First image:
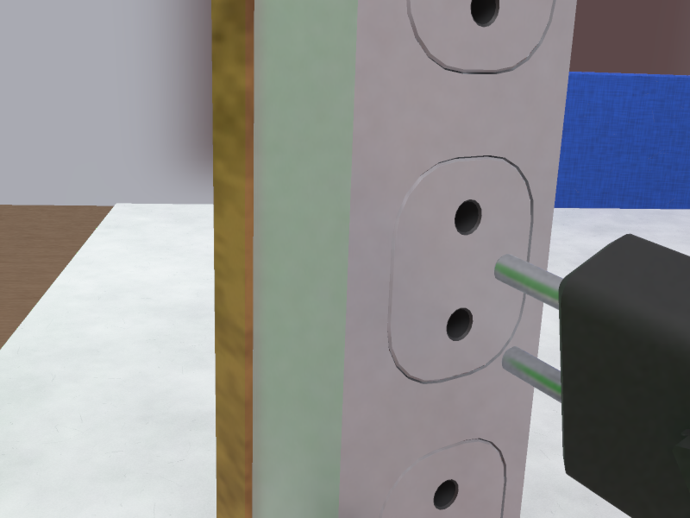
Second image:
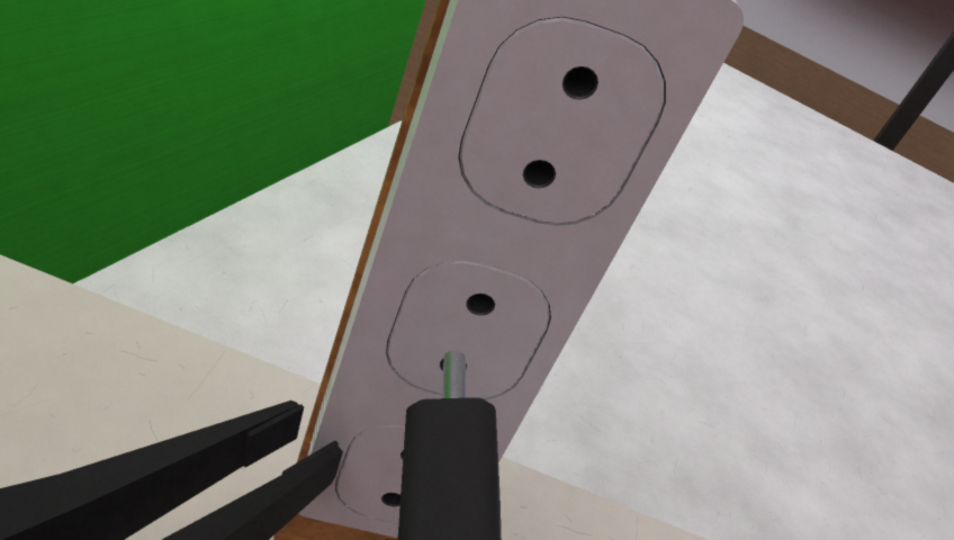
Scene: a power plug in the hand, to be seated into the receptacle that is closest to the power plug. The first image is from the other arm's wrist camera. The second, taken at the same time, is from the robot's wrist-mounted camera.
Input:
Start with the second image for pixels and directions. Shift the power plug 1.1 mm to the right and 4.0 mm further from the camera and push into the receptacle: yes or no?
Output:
No. That move goes the wrong way. Tilt the power plug's tail end 3° to the left and 9° nearer to the camera, pivoting on its tip. Twist it 21° clockwise, as seen from its tail end. Shift the power plug 1.1 mm to the right and 4.0 mm nearer to the camera. Then guide it straight in.
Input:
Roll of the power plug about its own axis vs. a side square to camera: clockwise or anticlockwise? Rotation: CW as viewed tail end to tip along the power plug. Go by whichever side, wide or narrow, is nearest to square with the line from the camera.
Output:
anticlockwise
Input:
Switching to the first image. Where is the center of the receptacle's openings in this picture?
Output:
(463, 272)
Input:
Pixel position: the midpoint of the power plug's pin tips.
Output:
(505, 313)
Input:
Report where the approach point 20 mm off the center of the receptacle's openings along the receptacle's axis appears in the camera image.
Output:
(554, 306)
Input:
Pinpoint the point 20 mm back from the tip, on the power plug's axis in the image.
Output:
(611, 369)
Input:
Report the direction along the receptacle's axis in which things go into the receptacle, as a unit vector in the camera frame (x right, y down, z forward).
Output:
[-0.55, -0.24, 0.80]
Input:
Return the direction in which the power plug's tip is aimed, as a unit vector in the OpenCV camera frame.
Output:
[-0.62, -0.35, 0.70]
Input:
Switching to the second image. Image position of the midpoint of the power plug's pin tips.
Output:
(457, 383)
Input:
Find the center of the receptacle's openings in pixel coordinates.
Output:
(466, 336)
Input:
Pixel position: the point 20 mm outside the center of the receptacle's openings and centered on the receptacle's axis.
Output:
(461, 404)
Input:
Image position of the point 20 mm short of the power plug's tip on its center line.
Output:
(456, 468)
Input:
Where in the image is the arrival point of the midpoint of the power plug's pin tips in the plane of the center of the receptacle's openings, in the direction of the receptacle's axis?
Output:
(460, 349)
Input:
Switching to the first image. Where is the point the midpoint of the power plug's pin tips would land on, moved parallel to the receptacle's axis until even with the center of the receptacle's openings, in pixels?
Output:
(461, 295)
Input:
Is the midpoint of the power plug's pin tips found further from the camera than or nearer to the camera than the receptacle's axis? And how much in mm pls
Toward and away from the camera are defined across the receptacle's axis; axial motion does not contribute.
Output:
further, 1.6 mm
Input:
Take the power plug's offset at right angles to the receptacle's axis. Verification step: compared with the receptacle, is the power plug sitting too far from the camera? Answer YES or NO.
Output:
YES
